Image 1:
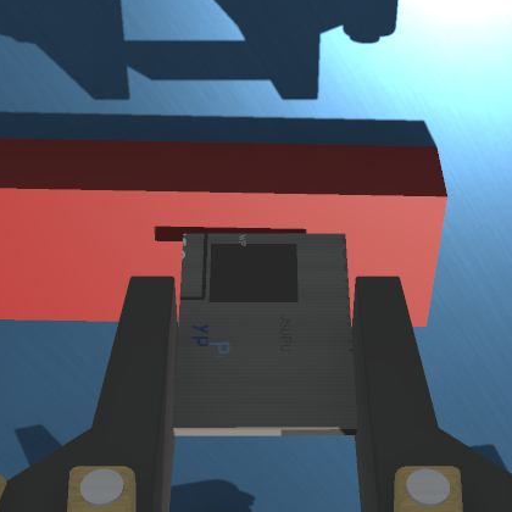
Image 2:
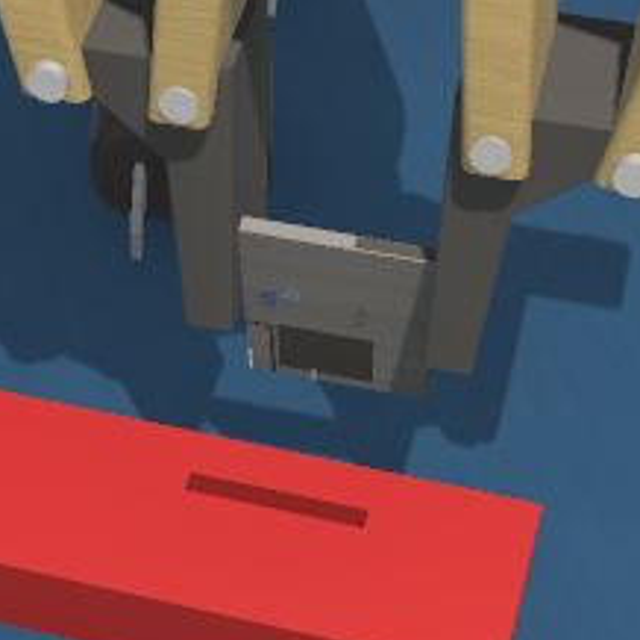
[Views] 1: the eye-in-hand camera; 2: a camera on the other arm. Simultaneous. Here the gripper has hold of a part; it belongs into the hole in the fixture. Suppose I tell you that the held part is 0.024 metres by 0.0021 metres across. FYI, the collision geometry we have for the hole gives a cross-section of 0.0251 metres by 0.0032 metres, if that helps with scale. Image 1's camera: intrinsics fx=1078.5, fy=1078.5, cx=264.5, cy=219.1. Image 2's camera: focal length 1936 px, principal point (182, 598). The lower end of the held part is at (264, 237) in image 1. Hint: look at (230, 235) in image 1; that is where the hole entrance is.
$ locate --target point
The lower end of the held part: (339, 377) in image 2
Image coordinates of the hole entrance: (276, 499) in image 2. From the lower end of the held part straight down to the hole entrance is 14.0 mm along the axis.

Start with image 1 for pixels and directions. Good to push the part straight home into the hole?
Not yet. Tilt the part's back end 13° towards the camera, pivoting on its leading end. Shift the part 5 mm left and 11 mm away from the camera. Then guide it straight in.
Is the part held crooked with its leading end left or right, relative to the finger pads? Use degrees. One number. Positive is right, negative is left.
0
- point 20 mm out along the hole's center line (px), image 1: (227, 319)
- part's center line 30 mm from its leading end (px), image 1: (265, 418)
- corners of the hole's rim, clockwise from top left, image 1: (154, 226), (306, 228), (305, 243), (154, 241)
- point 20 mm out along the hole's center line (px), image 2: (279, 400)
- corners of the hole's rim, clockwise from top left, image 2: (191, 472), (369, 510), (363, 528), (184, 489)
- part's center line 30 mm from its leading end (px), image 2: (338, 248)
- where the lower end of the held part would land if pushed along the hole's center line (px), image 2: (334, 446)
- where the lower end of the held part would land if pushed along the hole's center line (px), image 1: (264, 180)
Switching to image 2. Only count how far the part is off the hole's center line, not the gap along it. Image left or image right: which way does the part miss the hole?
Image right
